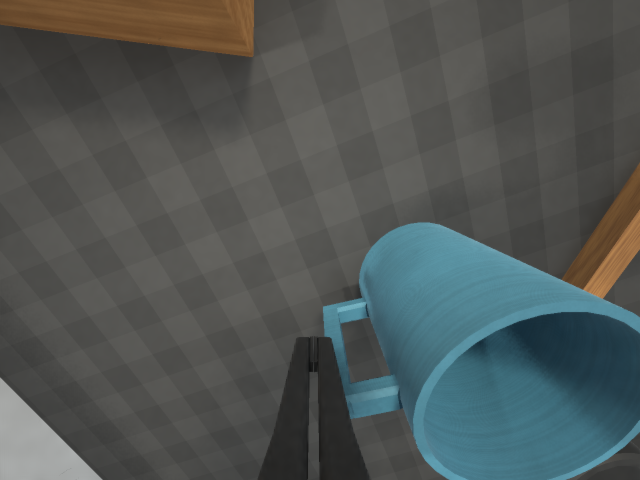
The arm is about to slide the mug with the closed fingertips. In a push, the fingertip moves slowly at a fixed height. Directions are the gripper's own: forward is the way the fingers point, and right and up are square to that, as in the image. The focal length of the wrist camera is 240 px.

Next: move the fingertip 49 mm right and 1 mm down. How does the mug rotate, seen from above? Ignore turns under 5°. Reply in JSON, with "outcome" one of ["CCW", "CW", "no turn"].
{"outcome": "no turn"}
